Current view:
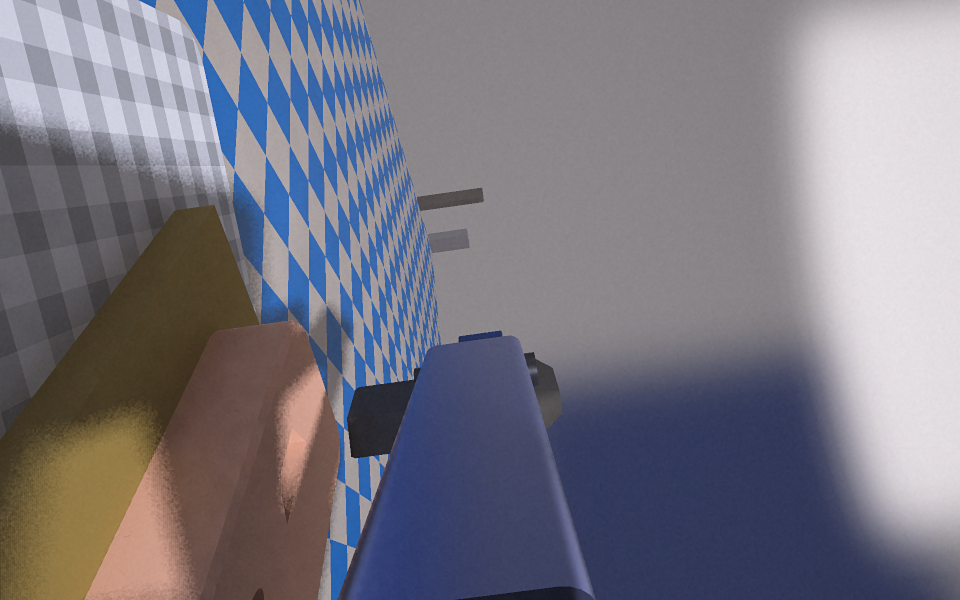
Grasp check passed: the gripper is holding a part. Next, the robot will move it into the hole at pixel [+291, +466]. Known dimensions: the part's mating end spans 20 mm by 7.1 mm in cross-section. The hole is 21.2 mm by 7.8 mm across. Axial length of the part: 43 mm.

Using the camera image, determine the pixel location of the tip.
(354, 416)
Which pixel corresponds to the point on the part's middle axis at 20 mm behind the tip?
(448, 404)
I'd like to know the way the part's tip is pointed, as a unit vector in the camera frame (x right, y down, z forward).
[-0.99, 0.14, 0.02]
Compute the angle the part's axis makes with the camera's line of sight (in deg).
77
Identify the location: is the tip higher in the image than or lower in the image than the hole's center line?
Higher
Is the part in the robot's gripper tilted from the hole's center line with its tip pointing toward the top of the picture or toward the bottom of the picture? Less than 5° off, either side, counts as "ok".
ok
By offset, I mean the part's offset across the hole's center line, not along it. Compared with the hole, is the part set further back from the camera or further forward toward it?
Further back
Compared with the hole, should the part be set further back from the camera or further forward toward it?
Further forward
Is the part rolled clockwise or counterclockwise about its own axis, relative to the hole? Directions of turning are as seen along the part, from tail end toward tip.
Clockwise
